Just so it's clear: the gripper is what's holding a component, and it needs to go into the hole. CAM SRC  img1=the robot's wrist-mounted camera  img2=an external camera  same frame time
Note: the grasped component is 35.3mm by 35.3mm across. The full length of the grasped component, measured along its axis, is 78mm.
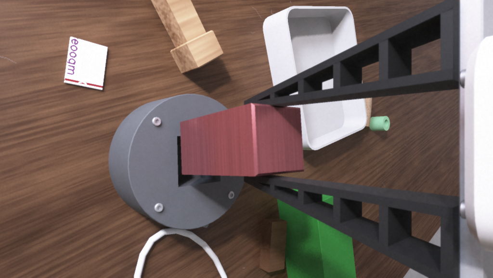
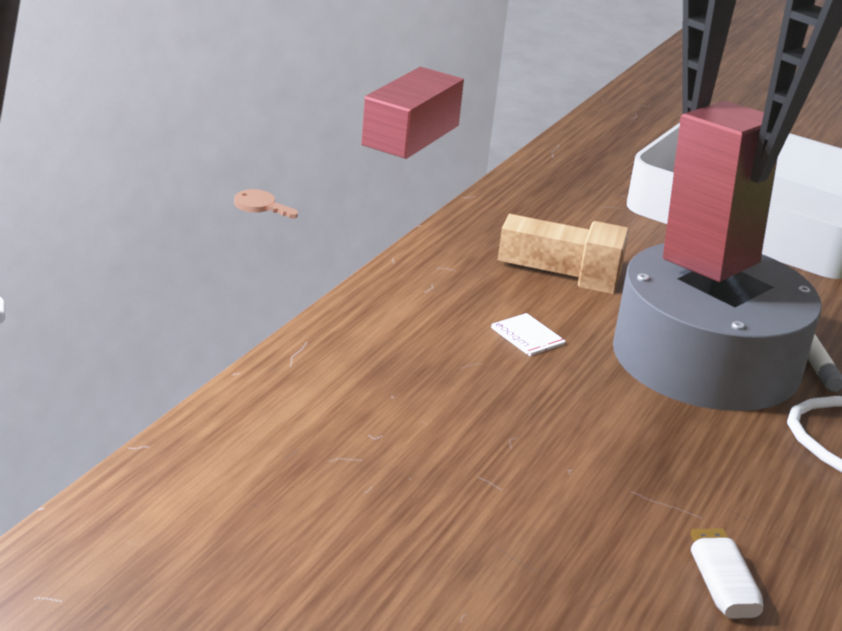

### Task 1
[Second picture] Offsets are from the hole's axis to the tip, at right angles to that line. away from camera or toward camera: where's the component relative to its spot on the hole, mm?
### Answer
away from camera, 2.3 mm
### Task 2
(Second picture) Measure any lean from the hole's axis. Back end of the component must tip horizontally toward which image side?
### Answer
Right
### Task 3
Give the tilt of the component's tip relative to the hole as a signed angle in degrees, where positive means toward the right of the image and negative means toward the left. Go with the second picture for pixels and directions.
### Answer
+4.2°
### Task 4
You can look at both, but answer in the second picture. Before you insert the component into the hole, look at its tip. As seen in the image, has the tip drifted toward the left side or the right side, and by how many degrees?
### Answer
The right side, 4.2 degrees
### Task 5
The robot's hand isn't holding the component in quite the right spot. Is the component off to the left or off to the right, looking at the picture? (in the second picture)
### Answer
It's off to the left.
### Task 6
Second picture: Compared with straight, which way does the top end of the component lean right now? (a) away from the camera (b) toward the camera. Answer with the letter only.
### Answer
a
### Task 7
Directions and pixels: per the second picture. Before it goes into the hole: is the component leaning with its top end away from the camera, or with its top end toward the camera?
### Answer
away
